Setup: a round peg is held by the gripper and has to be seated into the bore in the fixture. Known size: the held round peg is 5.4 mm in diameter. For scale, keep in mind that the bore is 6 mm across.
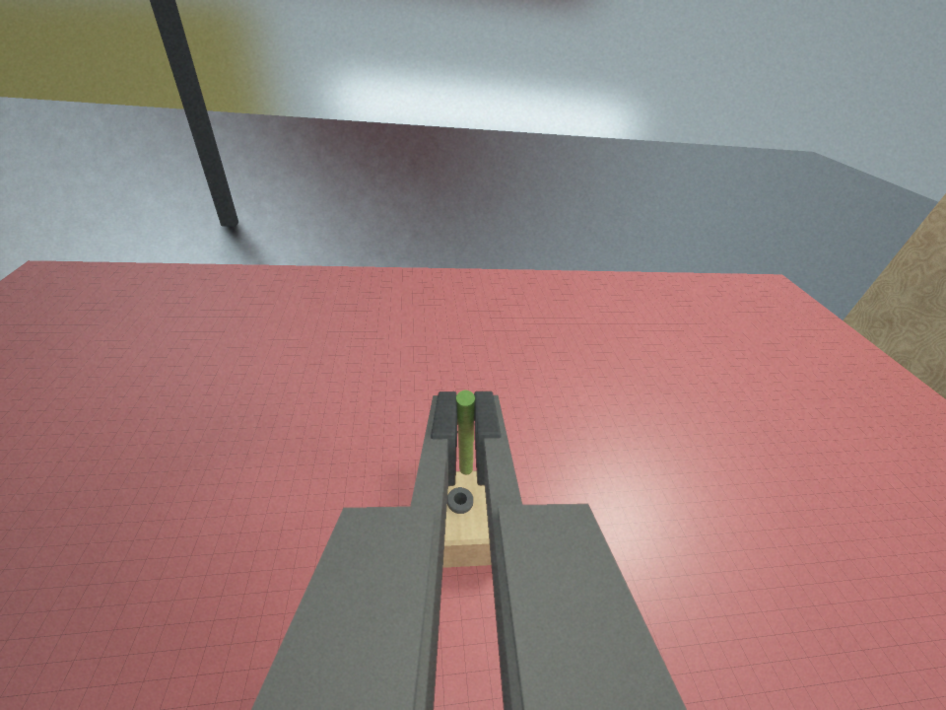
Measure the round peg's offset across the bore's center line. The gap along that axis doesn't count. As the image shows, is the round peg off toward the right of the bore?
Yes
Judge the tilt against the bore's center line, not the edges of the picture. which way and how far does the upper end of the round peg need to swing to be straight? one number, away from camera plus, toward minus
+12.5°
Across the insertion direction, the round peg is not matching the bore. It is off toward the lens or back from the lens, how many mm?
Toward the lens, 6.0 mm.
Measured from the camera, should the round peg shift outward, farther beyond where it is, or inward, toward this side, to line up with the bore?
Outward
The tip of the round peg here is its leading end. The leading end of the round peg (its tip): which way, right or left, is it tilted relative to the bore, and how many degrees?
Right, 3.2°
